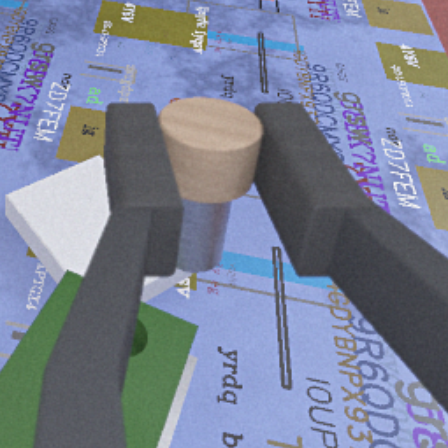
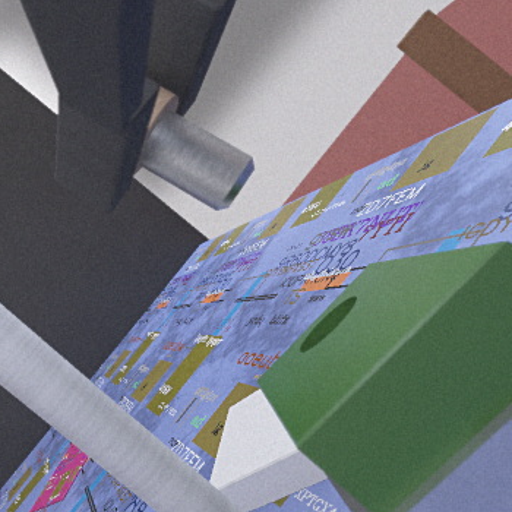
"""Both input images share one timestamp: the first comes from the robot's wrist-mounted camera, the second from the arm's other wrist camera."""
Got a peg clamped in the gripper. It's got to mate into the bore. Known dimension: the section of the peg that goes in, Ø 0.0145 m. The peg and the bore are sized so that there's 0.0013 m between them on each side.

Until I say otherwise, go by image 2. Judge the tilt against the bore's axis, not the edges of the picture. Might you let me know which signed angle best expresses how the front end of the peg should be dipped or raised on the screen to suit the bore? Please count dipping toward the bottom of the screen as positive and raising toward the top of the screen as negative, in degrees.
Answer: +7°
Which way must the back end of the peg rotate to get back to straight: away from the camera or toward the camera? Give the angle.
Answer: Away from the camera, 4°
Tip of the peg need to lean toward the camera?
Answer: Yes
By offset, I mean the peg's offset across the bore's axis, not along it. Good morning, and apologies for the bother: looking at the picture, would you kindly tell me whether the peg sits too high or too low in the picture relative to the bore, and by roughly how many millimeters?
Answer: Too high, by 12.1 mm
